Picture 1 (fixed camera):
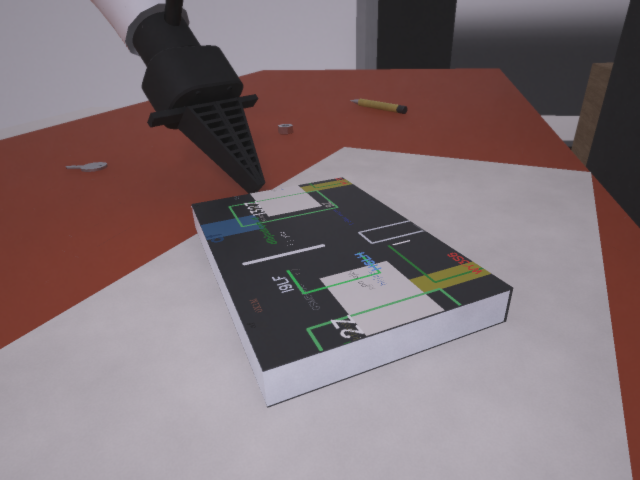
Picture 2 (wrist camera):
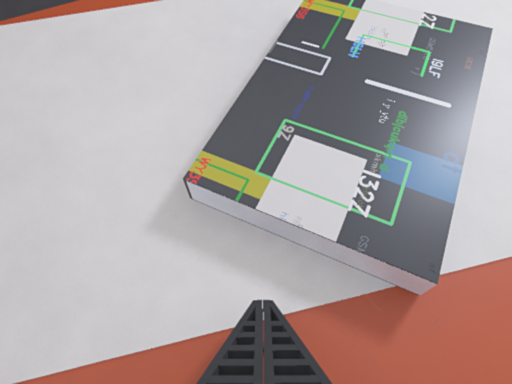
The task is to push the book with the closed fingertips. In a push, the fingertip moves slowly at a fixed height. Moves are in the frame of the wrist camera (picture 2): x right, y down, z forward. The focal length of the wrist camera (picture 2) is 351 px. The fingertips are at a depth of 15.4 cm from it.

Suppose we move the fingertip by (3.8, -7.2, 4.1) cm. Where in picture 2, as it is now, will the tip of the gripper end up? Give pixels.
(329, 162)

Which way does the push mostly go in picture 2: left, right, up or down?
up

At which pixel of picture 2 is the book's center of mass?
(354, 106)

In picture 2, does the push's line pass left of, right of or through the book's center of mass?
Through it

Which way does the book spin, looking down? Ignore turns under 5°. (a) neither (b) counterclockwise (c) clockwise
a

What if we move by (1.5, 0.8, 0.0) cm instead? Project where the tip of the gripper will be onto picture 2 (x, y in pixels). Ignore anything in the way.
(298, 336)
